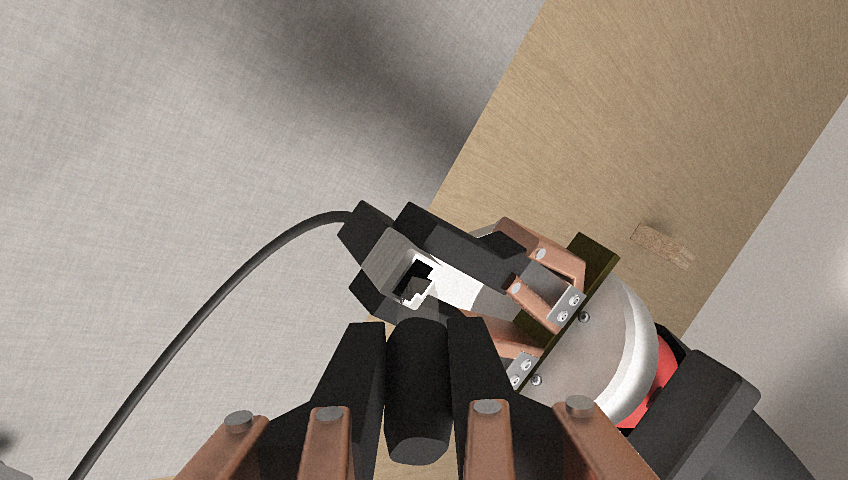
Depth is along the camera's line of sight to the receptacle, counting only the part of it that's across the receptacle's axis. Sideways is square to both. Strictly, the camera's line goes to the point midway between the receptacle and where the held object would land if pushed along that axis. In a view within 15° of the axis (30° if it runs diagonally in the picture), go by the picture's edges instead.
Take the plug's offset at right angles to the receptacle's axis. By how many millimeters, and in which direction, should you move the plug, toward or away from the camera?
1 mm toward the camera

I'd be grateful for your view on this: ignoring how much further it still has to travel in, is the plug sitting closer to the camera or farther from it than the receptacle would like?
farther

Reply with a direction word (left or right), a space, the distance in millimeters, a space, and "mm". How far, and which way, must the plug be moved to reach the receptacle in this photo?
right 1 mm

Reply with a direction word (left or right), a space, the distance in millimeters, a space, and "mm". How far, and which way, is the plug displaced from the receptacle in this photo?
left 1 mm

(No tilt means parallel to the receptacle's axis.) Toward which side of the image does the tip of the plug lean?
Right

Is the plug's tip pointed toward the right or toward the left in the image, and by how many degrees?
Toward the right, 30°

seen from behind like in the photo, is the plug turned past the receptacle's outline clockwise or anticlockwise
anticlockwise

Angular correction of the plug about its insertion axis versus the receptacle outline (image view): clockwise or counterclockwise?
clockwise

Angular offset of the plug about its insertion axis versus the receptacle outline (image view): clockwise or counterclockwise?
counterclockwise

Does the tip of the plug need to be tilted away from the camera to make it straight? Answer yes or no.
yes

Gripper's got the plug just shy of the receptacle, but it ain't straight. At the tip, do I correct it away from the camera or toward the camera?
Away
